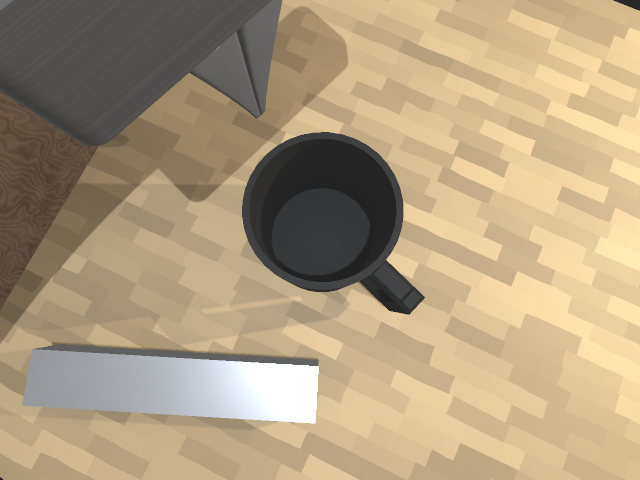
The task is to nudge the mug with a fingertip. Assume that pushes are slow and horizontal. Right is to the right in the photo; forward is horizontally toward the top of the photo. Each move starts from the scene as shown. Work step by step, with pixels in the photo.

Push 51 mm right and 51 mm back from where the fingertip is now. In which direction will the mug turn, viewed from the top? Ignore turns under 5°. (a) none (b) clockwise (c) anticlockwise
Center of mass: (329, 234)
Path: (258, 113) to (344, 194)
Looking along the push, its line passes 21 mm left of the center of mass.
Pushing on the left turns it clockwise.
Answer: b

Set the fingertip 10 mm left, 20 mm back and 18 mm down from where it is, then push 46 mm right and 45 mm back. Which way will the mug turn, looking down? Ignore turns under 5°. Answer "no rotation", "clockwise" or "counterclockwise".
Center of mass: (329, 234)
Path: (247, 156) to (318, 224)
The line of the push goes through the center of mass.
That leaves almost no lever to turn it.
Answer: no rotation

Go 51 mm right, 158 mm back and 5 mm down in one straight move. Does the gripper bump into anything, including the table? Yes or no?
Path of the gripper's tip: (258, 113) to (345, 387)
Height above the table: 52 mm to 48 mm
After 36 mm, a finger hits the mug at (266, 154).
Answer: Yes
